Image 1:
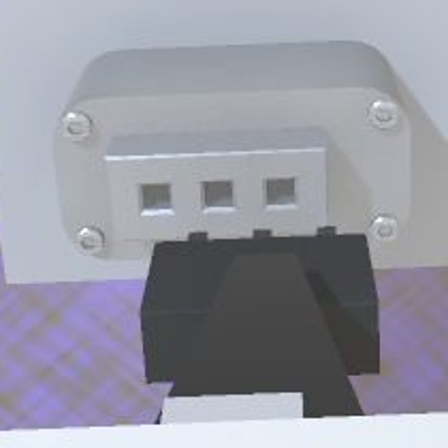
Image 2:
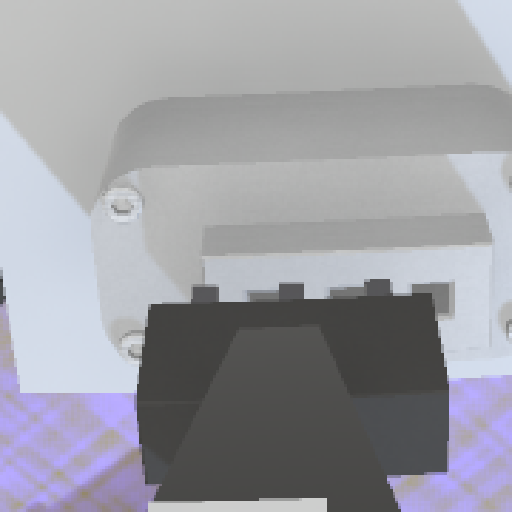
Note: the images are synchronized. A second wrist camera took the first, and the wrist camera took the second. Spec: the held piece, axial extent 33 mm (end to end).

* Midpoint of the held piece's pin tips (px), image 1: (262, 237)
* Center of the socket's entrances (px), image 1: (218, 196)
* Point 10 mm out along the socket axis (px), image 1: (215, 223)
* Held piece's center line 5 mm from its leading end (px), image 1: (262, 251)
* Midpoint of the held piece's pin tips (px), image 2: (291, 293)
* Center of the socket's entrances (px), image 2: (349, 306)
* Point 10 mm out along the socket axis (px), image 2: (352, 342)
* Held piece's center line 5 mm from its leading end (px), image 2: (292, 313)
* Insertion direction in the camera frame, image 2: [-0.01, -0.30, 0.95]
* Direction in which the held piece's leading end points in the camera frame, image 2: [-0.01, -0.34, 0.94]
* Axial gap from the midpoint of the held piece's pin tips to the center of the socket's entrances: 6 mm
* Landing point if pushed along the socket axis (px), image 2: (291, 273)
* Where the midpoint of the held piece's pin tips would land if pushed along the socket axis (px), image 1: (262, 222)

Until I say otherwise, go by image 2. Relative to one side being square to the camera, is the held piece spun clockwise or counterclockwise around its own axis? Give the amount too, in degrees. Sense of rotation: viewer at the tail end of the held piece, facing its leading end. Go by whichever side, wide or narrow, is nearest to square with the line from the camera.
2° counterclockwise

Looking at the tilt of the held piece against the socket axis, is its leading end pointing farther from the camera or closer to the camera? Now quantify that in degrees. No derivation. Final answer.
2° closer

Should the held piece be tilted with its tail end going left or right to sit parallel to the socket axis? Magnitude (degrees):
0°

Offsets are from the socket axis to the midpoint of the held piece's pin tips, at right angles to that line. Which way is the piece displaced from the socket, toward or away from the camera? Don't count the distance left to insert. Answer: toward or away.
toward

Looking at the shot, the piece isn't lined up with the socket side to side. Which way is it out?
Left

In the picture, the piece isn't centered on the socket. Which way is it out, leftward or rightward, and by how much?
Leftward, 8 mm
